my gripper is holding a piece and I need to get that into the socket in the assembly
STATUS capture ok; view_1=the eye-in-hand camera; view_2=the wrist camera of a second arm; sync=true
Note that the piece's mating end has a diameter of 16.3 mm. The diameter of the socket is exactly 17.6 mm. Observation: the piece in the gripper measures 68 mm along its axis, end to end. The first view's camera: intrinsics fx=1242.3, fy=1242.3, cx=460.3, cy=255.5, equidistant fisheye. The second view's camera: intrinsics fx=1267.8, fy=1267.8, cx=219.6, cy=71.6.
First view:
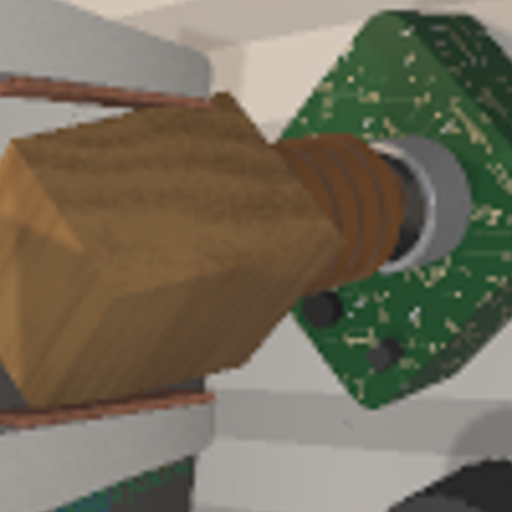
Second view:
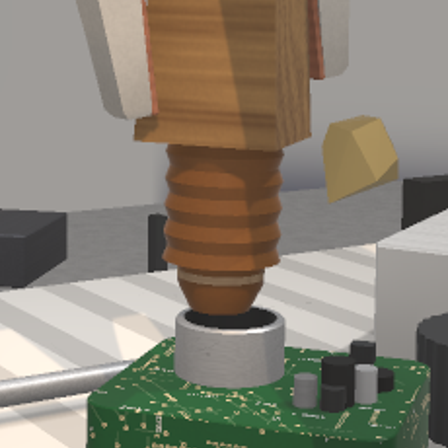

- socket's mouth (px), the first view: (378, 207)
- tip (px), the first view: (377, 198)
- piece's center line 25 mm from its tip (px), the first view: (269, 223)
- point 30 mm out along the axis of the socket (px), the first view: (248, 235)
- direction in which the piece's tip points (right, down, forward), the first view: [0.54, -0.17, 0.82]
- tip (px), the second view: (219, 307)
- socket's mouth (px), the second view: (230, 316)
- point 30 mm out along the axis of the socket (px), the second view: (233, 158)
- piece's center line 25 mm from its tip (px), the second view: (224, 175)
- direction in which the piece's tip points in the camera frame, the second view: [-0.03, 1.00, 0.06]
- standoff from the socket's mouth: 0.0017 m
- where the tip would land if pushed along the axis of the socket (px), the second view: (219, 316)
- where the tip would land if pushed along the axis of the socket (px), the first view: (384, 197)
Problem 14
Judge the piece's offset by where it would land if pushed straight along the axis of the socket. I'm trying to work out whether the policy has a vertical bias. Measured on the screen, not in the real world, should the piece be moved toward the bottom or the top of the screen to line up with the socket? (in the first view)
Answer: Bottom
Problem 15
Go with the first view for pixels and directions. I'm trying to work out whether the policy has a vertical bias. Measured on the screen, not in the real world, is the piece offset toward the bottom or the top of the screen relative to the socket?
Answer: Top
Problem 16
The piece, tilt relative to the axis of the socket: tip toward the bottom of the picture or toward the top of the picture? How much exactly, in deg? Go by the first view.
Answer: up, 1°
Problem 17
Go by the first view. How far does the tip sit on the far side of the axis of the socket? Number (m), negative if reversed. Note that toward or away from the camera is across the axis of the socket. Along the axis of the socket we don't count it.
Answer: -0.0015
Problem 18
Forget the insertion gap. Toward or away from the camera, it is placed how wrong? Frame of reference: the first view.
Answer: Too much toward the camera
